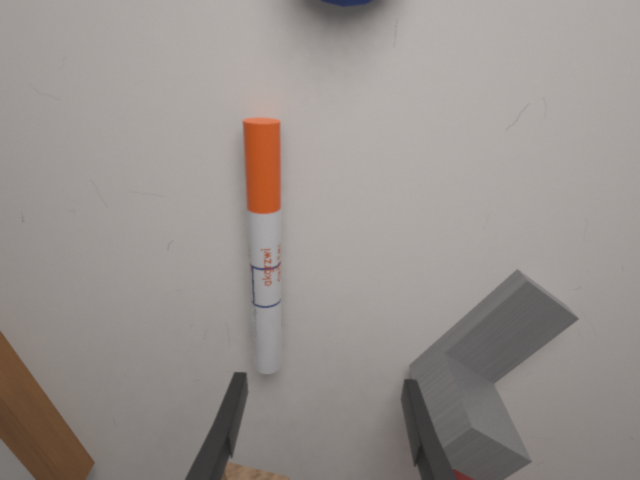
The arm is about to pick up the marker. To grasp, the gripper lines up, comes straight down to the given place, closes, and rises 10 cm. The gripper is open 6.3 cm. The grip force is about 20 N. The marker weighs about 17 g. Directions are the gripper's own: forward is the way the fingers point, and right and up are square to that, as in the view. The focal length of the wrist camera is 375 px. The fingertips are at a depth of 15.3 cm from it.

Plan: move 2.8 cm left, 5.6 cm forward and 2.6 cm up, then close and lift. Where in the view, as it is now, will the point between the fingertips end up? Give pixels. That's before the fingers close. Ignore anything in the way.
(273, 260)

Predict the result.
It's held firmly, and lifts cleanly.

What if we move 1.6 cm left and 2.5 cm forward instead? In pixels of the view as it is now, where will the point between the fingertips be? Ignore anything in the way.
(292, 341)

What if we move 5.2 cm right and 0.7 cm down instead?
(450, 404)

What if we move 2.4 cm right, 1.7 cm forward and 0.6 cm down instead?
(378, 368)

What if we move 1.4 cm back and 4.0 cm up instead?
(328, 331)

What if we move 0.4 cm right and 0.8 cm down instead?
(332, 400)

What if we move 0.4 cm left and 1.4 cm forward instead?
(316, 359)

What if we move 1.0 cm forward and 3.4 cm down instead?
(322, 420)

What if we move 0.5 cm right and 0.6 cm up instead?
(338, 374)
